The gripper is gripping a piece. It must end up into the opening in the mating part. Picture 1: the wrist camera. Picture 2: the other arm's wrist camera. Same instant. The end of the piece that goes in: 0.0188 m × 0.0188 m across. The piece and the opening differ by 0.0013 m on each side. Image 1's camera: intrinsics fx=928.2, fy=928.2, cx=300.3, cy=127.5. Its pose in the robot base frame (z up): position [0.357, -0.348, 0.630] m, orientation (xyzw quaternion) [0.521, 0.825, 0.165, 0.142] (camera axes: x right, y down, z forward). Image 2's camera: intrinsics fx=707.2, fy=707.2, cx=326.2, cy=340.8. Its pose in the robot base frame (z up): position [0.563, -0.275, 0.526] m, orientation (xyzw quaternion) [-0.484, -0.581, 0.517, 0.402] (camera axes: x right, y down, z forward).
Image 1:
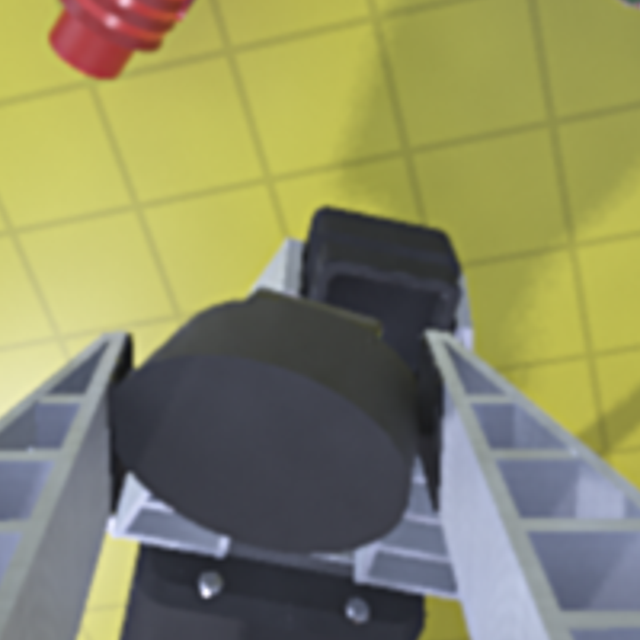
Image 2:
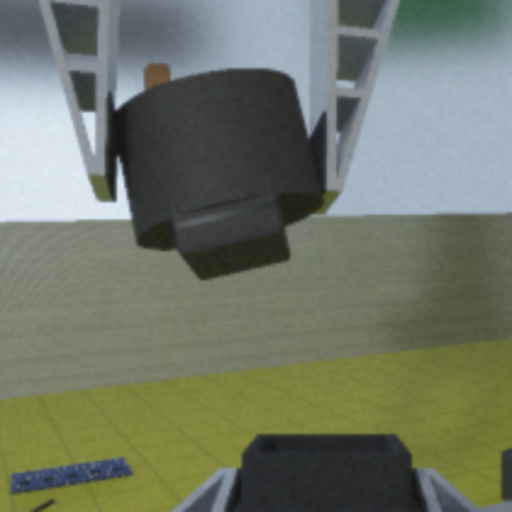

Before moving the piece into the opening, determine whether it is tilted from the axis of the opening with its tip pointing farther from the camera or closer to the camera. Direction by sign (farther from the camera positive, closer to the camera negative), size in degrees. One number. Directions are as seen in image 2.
-10
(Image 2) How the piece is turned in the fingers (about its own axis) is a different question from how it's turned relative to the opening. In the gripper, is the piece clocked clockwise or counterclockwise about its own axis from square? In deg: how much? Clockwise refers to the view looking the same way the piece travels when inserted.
13° clockwise
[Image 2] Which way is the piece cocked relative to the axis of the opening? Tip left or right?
right
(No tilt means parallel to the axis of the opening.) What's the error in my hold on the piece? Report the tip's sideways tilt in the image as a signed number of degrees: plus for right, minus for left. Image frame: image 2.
13°
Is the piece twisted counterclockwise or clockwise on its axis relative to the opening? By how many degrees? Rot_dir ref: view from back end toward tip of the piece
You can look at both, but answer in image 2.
0°
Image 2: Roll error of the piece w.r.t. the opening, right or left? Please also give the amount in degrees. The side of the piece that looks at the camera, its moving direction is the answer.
0°
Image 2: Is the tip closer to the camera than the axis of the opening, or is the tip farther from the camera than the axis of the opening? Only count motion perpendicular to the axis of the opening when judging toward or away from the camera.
farther
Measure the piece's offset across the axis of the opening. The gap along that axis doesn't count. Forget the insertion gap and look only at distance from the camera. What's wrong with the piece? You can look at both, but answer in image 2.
Too far from the camera.
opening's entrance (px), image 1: (376, 336)
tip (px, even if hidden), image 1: (305, 362)
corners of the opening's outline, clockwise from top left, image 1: (333, 271), (449, 295), (418, 398), (306, 375)
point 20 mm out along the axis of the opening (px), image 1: (387, 398)
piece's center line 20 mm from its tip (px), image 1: (275, 416)
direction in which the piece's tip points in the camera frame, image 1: [0.19, -0.08, 0.98]
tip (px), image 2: (239, 258)
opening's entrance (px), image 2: (326, 442)
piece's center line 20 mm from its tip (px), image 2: (216, 157)
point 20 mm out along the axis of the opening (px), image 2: (326, 322)
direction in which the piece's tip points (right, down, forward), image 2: [0.23, 0.96, -0.17]
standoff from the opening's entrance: 32.2 mm
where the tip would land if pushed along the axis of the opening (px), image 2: (238, 434)
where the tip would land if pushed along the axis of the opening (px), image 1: (303, 266)
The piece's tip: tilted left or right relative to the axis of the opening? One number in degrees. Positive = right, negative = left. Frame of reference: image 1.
10
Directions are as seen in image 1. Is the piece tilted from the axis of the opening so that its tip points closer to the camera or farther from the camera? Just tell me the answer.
farther
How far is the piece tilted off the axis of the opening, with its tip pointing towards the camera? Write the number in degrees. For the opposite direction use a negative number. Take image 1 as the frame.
-13
